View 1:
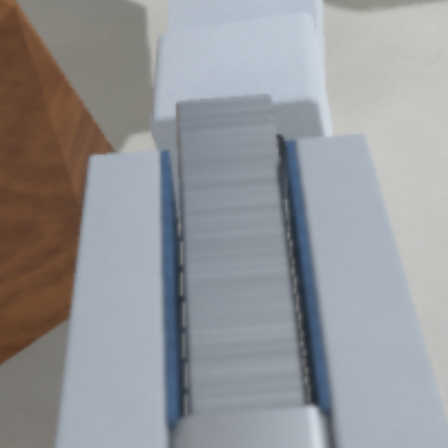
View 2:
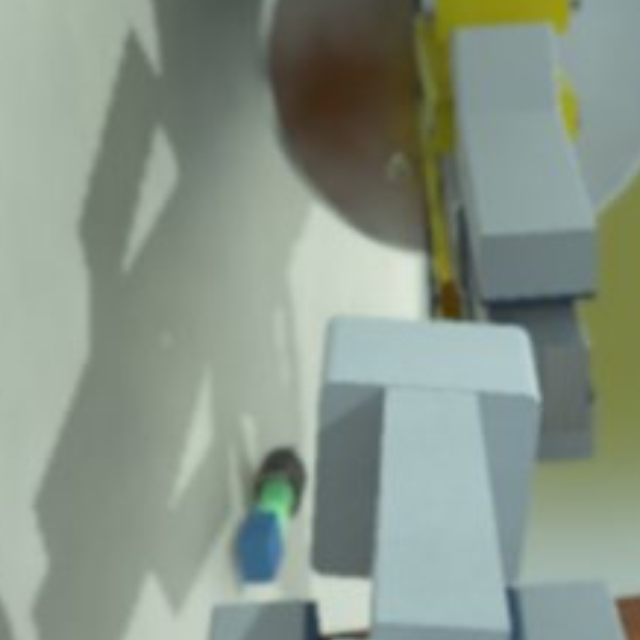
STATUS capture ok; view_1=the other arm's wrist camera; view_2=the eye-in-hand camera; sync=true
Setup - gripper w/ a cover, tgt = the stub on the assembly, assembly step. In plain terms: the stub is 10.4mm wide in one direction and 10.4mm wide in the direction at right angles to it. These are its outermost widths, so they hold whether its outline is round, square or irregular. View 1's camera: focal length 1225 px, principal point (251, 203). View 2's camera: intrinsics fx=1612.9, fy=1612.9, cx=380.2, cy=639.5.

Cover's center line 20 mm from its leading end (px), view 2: (422, 501)
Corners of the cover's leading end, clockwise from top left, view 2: (326, 312), (530, 326), (507, 508), (316, 495)
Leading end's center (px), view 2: (420, 413)
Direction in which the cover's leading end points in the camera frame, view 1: [0.00, 0.69, -0.73]
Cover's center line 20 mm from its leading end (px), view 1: (247, 72)
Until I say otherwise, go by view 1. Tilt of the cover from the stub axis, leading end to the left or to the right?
Left
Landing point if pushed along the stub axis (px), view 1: (251, 215)
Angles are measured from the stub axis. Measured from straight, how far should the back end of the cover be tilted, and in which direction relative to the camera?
1.6°, toward the camera
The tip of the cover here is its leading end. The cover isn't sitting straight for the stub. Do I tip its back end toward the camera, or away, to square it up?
Toward
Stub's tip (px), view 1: (226, 133)
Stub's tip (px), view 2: (540, 391)
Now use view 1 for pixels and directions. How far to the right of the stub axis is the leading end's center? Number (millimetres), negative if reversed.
2
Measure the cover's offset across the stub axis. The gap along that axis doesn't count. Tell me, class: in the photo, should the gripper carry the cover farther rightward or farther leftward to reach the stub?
It should carry it farther leftward.
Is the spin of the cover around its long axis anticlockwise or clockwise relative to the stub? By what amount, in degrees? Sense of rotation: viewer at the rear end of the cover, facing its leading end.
7.6° clockwise
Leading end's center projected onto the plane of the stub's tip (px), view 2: (417, 381)
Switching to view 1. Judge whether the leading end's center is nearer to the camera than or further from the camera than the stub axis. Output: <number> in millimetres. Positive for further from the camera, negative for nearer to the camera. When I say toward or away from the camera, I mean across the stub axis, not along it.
13
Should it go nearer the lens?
Yes
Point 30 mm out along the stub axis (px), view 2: (573, 538)
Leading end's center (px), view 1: (247, 172)
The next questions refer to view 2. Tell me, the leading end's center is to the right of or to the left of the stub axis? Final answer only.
Left
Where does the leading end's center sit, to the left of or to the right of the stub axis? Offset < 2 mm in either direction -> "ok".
Left
